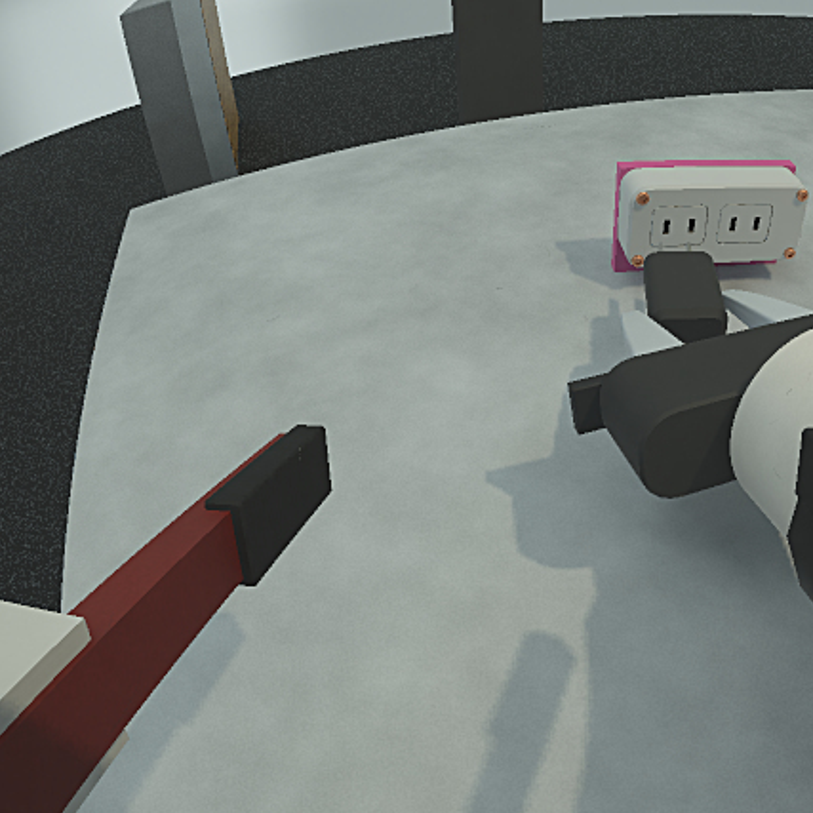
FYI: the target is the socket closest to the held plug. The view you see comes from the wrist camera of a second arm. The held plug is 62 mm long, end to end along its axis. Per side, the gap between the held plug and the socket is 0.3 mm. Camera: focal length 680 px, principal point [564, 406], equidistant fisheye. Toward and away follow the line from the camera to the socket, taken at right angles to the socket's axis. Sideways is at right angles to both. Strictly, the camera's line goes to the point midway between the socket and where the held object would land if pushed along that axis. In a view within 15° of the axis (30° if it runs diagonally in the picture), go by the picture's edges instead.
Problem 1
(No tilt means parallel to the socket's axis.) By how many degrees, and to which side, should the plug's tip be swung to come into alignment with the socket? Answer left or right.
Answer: 9 degrees, left

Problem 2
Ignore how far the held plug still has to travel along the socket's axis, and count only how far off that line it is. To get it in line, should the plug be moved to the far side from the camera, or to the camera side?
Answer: To the far side from the camera, 4.7 mm.

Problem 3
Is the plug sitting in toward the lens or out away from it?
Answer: in

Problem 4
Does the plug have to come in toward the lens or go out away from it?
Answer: out

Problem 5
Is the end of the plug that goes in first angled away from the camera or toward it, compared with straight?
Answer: away

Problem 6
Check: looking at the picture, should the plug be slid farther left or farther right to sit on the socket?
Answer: Farther right

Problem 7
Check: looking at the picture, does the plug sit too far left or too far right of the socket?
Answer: Too far left

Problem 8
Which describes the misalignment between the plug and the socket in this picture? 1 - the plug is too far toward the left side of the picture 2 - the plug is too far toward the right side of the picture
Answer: 1
